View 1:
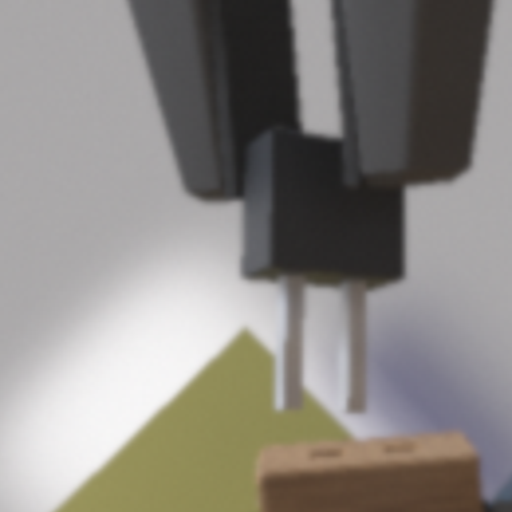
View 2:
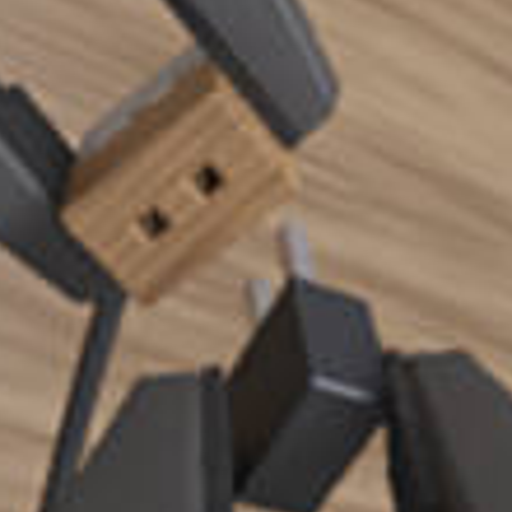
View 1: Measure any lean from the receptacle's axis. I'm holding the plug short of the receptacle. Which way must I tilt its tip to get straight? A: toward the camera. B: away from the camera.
B
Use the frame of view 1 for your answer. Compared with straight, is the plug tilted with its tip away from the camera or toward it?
It's tilted with its tip toward the camera.
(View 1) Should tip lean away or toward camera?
away
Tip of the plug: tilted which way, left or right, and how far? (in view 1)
5° to the left
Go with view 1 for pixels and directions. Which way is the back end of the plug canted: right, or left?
It's canted right.
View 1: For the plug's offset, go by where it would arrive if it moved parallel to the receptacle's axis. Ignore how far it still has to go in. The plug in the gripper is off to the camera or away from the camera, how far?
Away from the camera, 10.6 mm.
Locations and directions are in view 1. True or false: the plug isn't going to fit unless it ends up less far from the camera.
True
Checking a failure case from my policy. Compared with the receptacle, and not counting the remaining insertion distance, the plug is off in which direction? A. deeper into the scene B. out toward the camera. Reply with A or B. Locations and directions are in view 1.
A
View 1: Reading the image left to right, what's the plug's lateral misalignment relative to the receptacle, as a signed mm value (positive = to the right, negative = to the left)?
-4.6 mm
